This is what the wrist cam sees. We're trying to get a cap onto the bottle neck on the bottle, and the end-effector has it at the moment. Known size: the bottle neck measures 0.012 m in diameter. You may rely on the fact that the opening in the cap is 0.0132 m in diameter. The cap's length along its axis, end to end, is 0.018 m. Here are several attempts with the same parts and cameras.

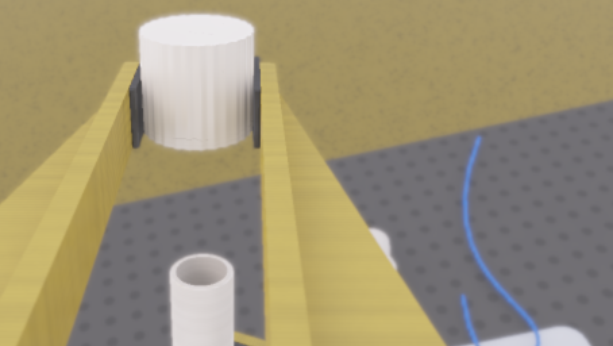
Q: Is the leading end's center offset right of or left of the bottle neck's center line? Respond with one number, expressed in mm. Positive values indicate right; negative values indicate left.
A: 0.0

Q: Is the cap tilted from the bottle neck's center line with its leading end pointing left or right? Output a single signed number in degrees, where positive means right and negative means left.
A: 0

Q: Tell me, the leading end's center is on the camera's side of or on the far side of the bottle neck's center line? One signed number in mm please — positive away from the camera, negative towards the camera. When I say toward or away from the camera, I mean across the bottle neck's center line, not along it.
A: 0.0
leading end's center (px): (198, 127)
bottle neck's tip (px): (201, 270)

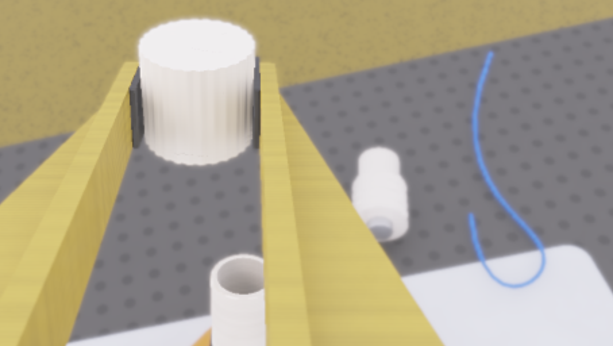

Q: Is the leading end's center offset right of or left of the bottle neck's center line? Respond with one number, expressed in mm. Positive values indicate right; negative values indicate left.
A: -7.7

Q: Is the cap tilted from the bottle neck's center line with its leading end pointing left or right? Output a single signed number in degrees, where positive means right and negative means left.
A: -1

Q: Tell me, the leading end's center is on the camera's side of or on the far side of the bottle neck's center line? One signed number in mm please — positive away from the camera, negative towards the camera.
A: 9.5
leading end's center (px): (198, 133)
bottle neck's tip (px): (243, 275)

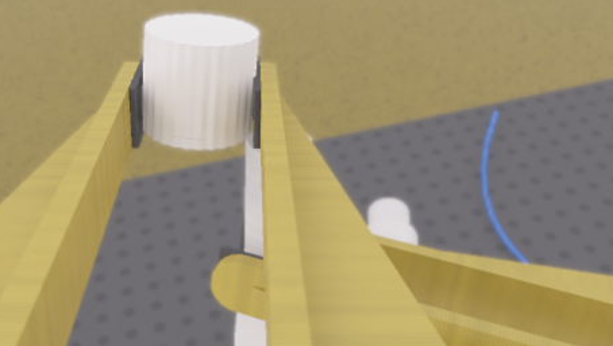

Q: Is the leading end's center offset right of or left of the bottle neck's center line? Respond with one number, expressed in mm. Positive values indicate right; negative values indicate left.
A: -14.6

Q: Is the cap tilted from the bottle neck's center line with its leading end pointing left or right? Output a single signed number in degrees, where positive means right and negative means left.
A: -4

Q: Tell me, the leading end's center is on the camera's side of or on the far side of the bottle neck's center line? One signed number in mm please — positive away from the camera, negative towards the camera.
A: -2.3
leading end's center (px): (196, 127)
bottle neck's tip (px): (278, 139)

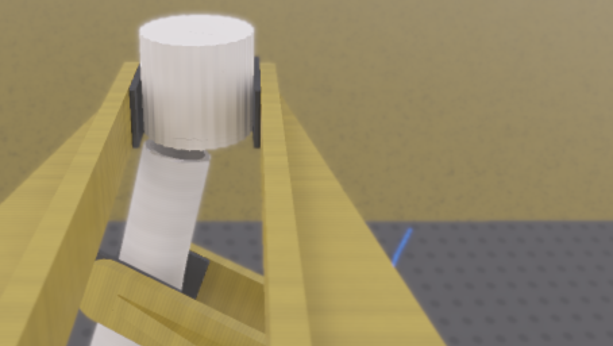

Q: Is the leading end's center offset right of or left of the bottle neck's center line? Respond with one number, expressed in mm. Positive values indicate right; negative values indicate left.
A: 2.8

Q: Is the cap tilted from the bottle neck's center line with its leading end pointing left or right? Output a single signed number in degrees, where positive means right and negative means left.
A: 13

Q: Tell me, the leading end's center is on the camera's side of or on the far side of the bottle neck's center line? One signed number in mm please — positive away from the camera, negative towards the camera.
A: 1.0
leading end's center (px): (198, 127)
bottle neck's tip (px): (177, 149)

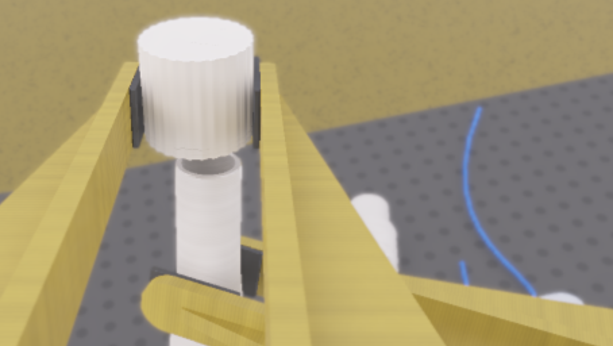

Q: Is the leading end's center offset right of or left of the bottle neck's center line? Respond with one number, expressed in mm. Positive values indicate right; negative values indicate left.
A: -1.6

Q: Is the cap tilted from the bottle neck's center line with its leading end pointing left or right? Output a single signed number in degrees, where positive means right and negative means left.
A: 1

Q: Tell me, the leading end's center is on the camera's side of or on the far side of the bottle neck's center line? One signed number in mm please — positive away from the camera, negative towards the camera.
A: -0.8
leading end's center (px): (199, 131)
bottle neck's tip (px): (208, 162)

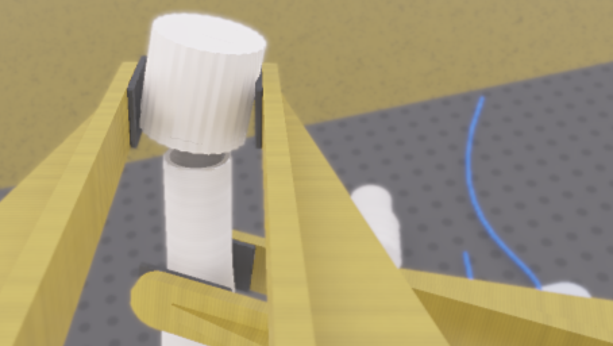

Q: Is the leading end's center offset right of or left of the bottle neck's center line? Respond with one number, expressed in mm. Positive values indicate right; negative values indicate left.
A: -0.7

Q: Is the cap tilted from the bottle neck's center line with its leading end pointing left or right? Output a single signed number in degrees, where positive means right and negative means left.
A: -11

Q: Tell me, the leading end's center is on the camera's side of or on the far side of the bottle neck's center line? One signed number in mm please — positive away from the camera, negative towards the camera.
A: 1.5
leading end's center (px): (192, 128)
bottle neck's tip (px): (197, 155)

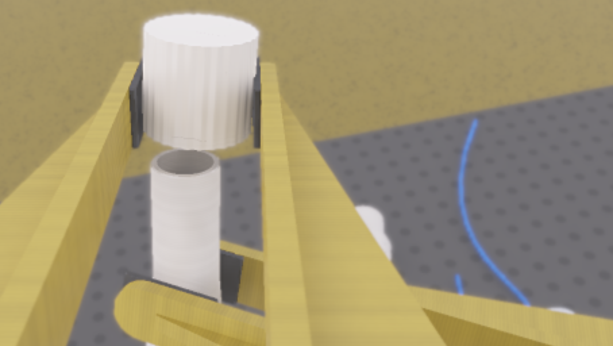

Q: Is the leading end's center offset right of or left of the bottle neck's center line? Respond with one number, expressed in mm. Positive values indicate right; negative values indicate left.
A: 2.0

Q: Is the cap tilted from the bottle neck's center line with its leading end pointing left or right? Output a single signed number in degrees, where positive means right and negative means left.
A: -3

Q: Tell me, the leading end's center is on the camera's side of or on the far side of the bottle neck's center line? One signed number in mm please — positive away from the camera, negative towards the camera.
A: 3.8
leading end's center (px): (196, 127)
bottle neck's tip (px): (185, 161)

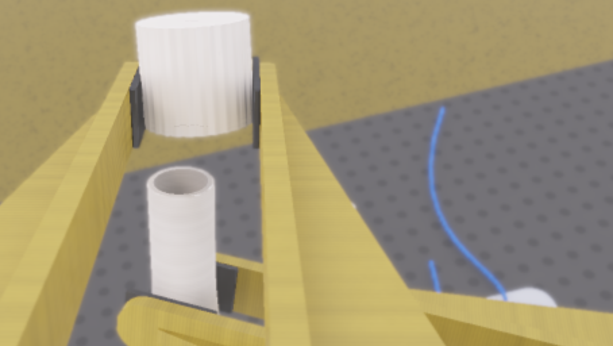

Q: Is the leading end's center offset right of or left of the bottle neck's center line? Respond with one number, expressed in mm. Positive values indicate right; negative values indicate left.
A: 3.6

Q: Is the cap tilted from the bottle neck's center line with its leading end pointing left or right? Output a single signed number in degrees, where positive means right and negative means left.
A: 3
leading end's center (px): (200, 121)
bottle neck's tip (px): (180, 181)
